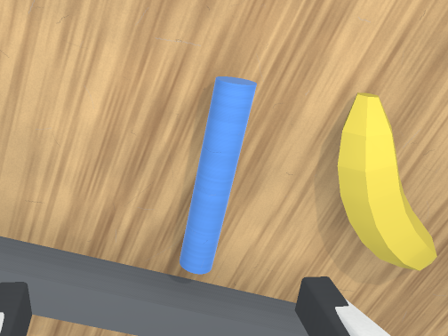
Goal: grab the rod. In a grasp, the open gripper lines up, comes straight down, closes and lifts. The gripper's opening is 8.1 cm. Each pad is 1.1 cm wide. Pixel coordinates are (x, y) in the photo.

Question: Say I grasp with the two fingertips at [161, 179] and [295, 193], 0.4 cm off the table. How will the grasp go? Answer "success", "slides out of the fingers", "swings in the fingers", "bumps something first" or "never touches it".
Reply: success
